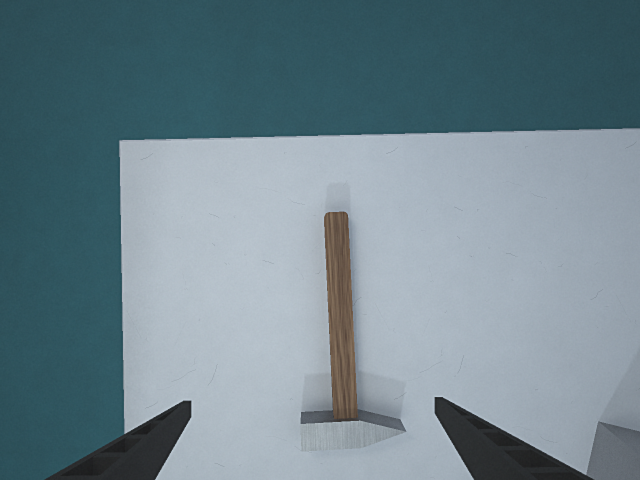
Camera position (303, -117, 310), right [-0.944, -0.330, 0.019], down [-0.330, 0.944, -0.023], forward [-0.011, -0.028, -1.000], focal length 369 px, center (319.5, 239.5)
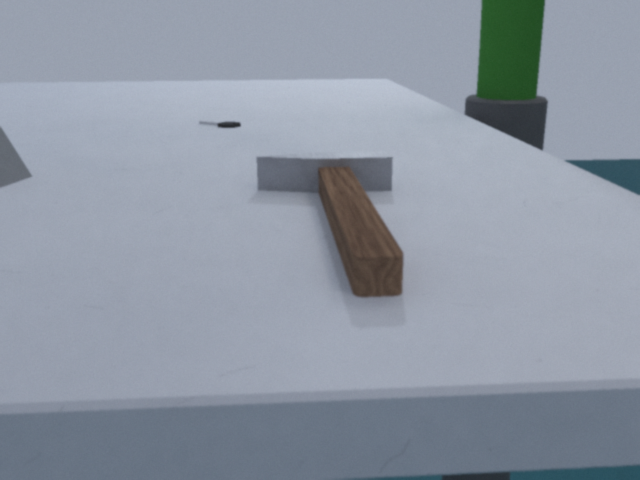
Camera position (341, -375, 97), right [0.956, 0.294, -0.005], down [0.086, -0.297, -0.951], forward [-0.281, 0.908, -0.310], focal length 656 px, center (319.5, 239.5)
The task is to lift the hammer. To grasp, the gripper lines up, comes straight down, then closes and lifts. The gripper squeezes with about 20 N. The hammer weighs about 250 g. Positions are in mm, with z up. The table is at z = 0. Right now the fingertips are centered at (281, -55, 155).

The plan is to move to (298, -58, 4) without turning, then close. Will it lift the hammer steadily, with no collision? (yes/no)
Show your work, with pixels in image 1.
Open fingertips: (233, 319) and (356, 318)
Their height above the table: 4 mm
Way in: clear.
The fingers overlap it by 11 mm from their tips.
Width at the pads: 24 mm
Once gripped, the pads press on it about 20° from head-on.
Weight: about 250 g
Center of mass: (342, 415), 76 mm horizontally from the middle of where it's gripped
That's more twist than the pads can resist.
Answer: no

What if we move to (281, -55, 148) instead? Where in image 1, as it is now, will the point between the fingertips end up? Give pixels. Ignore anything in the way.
(313, 399)

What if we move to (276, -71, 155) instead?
(336, 375)

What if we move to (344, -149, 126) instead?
(257, 160)

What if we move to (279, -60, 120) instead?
(320, 371)

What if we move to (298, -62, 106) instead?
(288, 346)

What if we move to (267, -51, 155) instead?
(341, 428)

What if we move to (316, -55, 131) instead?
(245, 361)

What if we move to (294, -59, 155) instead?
(287, 387)
